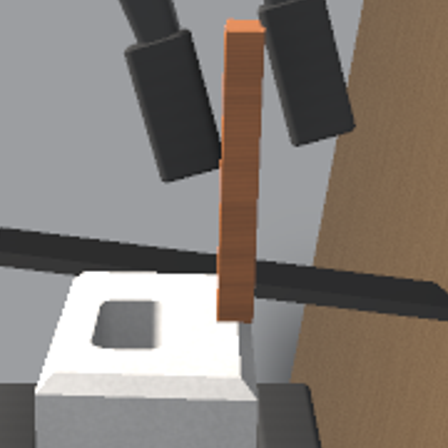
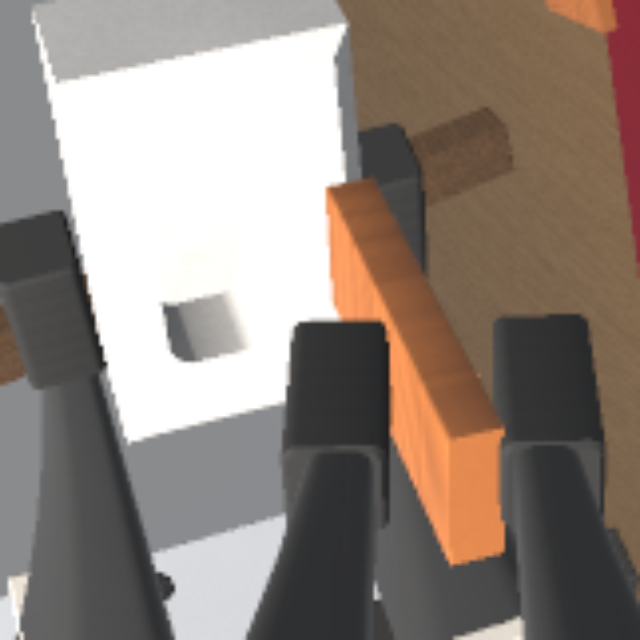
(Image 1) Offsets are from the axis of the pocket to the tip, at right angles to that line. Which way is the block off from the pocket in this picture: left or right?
right
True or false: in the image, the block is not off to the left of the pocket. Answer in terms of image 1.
True
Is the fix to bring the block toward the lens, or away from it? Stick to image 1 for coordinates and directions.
Toward the lens, 2.6 mm.
